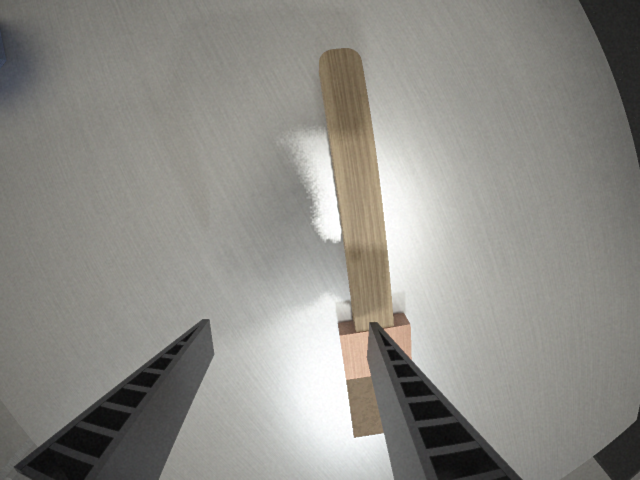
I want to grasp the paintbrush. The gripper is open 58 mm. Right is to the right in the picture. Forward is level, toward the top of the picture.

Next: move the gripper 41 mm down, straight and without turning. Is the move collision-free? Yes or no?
No

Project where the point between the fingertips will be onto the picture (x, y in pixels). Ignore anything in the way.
[295, 297]
